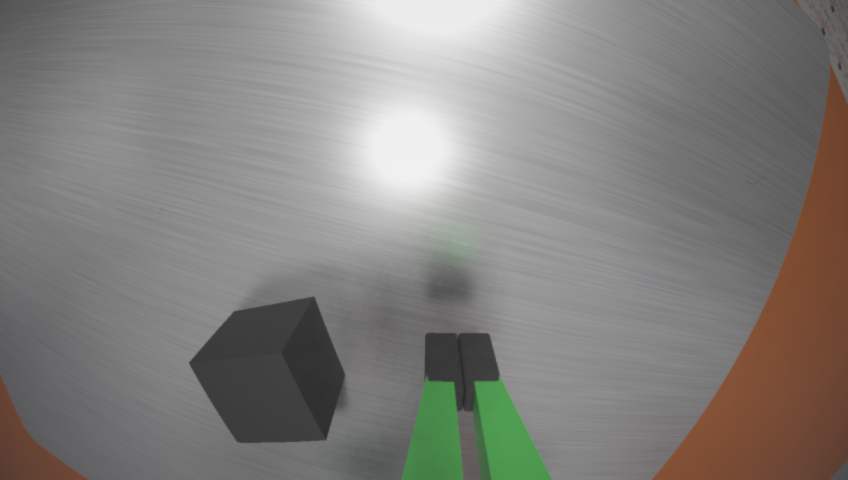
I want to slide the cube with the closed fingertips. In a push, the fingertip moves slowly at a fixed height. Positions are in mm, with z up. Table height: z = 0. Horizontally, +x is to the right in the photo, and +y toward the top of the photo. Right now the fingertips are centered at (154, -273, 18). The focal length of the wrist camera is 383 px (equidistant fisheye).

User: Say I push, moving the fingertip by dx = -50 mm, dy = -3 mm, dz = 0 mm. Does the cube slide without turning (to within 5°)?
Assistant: No

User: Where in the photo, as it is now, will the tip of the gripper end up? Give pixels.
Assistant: (297, 346)

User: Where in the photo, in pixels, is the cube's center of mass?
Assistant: (273, 371)

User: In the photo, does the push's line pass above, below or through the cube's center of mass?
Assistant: Above it
